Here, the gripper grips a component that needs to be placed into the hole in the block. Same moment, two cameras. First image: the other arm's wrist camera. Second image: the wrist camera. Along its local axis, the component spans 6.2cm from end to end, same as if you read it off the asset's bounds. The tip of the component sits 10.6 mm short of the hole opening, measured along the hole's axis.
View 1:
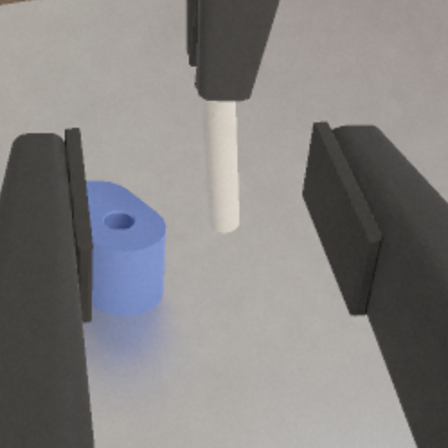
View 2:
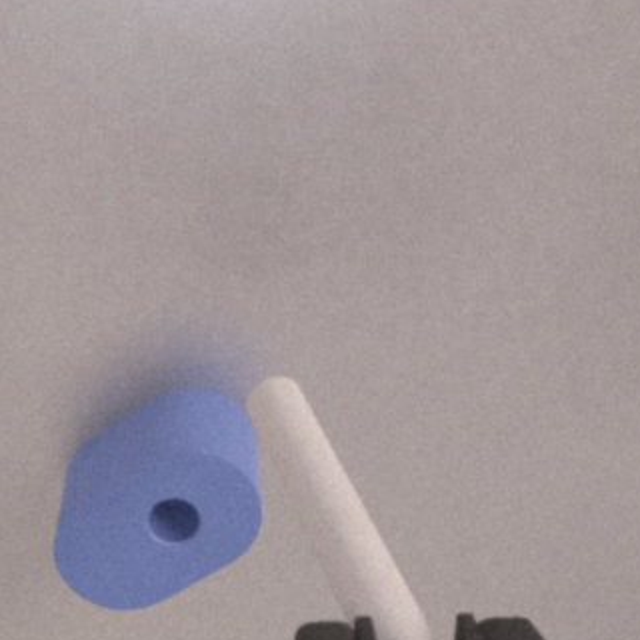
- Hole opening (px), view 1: (119, 220)
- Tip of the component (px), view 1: (224, 221)
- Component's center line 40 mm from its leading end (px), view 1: (218, 113)
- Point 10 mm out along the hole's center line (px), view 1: (119, 191)
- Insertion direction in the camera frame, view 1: [0.03, 0.87, 0.49]
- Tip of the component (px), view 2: (273, 401)
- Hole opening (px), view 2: (173, 522)
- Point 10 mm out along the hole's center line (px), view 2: (172, 556)
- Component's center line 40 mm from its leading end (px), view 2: (365, 580)
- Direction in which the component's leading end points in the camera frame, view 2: [-0.24, -0.66, 0.71]
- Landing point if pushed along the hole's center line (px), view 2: (270, 369)
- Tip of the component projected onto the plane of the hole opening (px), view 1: (221, 252)
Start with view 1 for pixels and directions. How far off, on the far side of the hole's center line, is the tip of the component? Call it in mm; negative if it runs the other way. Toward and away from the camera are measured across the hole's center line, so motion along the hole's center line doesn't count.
-12.1
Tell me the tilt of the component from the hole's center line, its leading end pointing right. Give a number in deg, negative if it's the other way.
+5
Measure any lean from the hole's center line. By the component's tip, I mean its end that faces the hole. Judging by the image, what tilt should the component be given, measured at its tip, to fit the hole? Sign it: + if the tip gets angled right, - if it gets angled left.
-5°
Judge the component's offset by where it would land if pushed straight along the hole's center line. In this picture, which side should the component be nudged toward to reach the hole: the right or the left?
It should be nudged toward the left.
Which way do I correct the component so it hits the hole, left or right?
left
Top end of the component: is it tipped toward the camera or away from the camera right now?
toward
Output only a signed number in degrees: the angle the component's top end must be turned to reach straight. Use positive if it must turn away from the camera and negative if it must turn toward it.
14
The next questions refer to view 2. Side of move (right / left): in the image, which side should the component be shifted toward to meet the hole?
Left
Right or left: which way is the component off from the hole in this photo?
It's off to the right.
